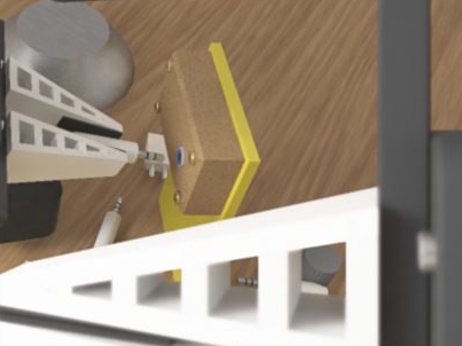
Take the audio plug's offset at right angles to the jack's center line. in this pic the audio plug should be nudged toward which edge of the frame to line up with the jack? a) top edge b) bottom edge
a
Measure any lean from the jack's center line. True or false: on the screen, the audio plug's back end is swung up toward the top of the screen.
True
